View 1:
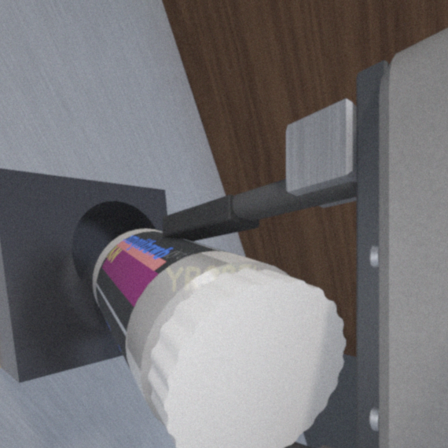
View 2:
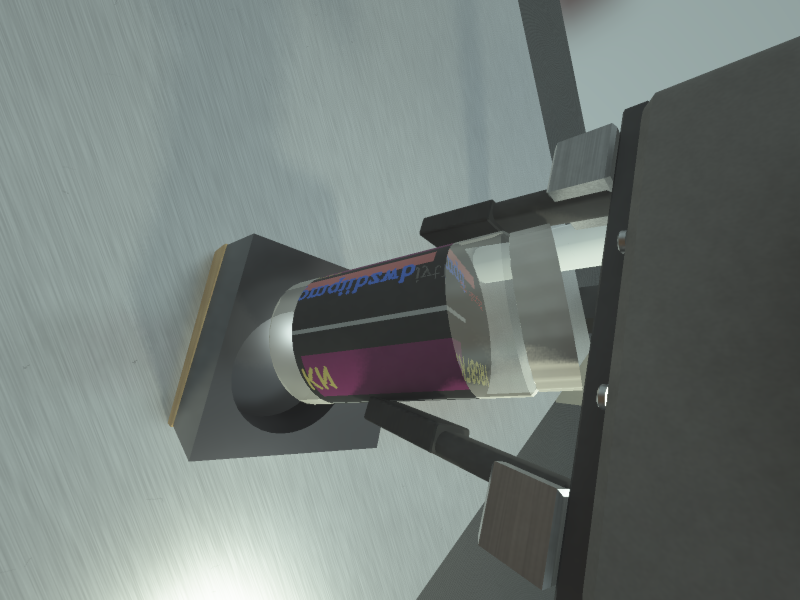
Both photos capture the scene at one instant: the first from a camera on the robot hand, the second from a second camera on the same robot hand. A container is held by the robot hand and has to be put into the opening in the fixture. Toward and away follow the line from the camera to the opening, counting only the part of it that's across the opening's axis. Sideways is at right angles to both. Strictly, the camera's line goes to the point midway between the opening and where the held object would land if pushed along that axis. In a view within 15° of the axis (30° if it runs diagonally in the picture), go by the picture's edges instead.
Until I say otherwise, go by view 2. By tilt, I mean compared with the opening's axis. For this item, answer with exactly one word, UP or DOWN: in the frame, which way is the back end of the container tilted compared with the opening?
UP

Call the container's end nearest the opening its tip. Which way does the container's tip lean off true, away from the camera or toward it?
Toward

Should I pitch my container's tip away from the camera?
Yes.

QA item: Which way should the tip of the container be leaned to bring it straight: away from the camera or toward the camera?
The tip should be leaned 16° away from the camera.

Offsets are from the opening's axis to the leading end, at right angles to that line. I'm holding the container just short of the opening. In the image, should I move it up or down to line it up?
down

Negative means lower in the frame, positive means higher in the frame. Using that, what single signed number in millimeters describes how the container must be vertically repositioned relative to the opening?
-16.2 mm

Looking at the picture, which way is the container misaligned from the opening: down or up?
Up
